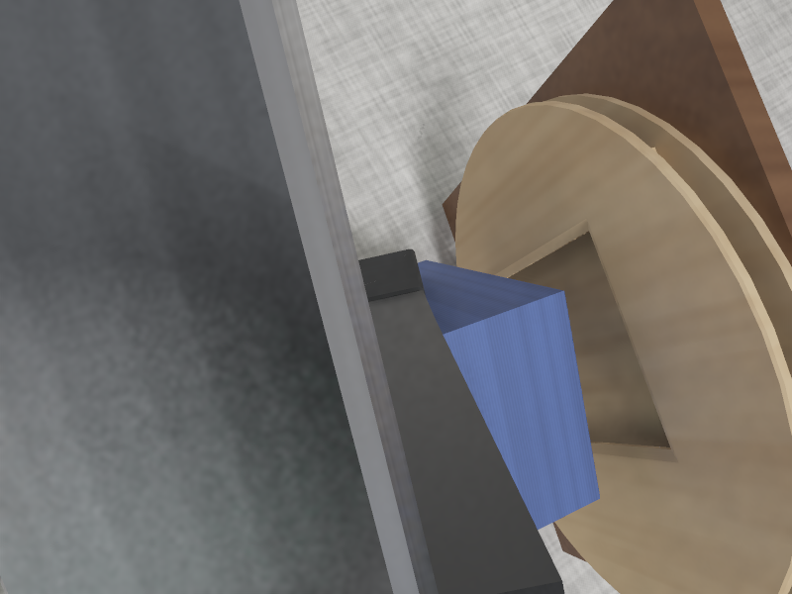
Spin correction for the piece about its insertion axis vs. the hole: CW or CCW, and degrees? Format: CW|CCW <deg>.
CCW 21
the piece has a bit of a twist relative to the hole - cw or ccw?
cw
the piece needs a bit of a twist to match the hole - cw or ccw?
ccw
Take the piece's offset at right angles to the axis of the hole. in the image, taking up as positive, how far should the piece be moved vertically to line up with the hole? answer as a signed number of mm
-2.6 mm
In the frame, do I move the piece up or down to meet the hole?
down
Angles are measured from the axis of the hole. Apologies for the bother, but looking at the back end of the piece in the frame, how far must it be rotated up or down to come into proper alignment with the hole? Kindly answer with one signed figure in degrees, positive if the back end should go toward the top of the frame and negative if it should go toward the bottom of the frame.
+2°
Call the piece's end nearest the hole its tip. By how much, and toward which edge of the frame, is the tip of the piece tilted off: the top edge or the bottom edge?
2° toward the top edge
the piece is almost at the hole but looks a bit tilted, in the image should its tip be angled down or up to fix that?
its tip should be angled down.
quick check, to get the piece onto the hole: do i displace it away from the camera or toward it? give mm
away from the camera, 0.9 mm
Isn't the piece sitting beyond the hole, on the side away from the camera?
No
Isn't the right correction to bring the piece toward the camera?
No
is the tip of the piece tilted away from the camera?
yes
